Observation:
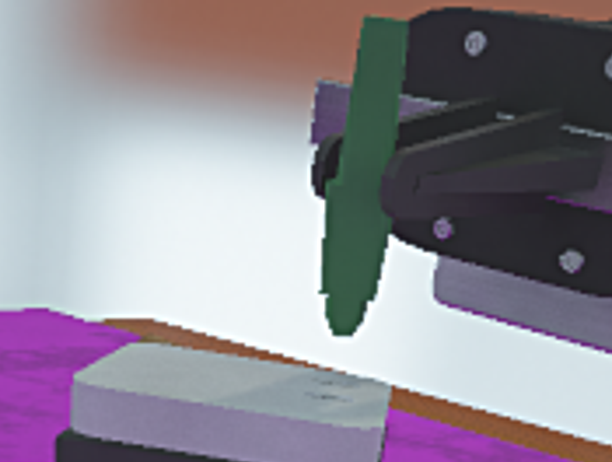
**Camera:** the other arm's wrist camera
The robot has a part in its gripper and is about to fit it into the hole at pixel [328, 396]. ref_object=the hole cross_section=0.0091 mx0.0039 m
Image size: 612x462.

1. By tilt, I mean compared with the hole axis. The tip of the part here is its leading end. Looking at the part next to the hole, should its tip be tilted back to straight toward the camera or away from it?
Its tip should be tilted back toward the camera.
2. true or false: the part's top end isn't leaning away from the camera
true
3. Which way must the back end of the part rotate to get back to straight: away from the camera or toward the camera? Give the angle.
Away from the camera, 9°
